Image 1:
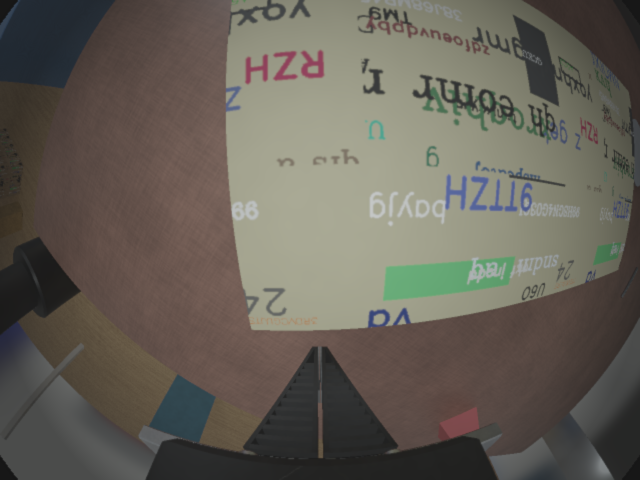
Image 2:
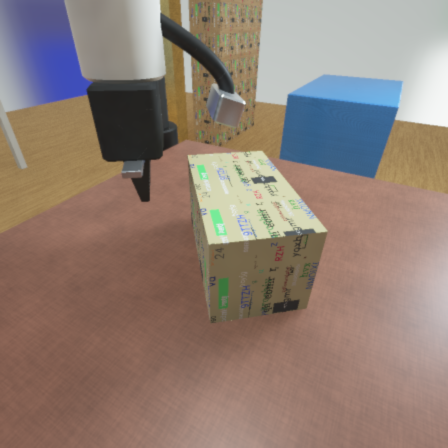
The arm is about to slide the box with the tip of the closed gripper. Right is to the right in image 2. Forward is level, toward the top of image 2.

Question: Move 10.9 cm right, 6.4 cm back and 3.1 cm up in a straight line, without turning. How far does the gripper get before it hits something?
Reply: About 5.5 cm
